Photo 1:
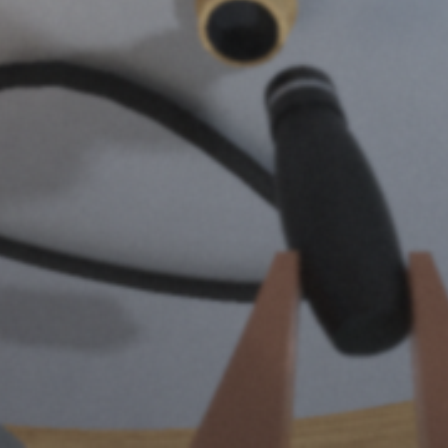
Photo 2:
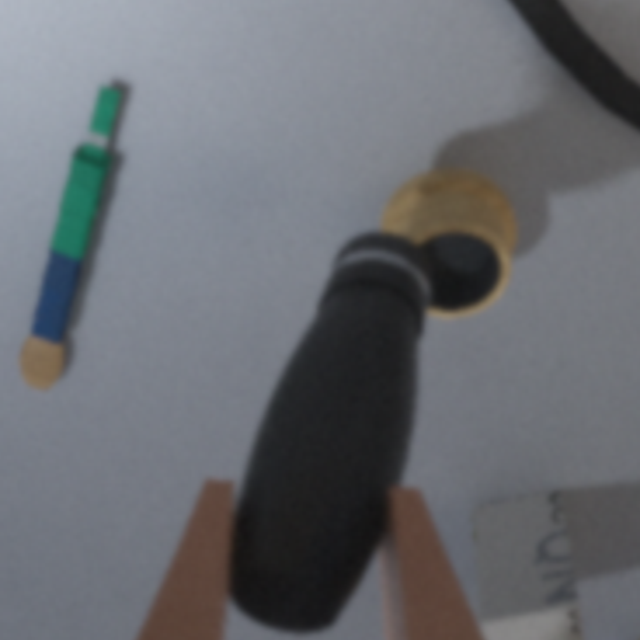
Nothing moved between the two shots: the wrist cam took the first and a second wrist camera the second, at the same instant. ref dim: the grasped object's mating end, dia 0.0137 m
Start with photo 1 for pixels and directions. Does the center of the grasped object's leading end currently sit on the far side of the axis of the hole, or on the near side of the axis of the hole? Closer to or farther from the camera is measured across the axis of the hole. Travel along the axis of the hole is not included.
far side
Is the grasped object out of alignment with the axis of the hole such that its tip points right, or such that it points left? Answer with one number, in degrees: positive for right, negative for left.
-8.7
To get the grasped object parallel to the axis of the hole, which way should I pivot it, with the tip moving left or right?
right
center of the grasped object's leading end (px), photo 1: (299, 94)
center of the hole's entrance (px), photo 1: (242, 31)
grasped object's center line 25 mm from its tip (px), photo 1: (323, 180)
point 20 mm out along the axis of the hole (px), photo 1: (233, 86)
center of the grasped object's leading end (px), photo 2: (384, 271)
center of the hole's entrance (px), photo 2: (452, 273)
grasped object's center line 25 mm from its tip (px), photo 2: (349, 389)
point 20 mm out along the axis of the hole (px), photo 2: (461, 357)
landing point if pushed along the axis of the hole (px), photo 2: (384, 226)
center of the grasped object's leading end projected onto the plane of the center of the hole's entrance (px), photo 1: (299, 62)
